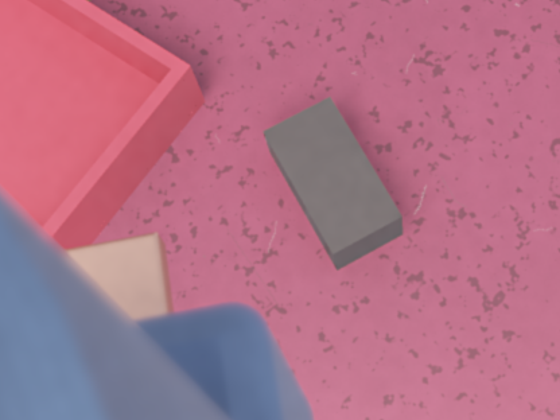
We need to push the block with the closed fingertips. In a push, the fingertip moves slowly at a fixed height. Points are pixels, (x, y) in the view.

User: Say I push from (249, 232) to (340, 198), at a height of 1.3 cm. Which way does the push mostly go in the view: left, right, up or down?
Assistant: right

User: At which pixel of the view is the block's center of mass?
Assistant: (333, 183)

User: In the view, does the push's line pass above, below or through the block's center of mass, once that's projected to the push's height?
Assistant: Below it

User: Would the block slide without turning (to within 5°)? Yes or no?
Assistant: No
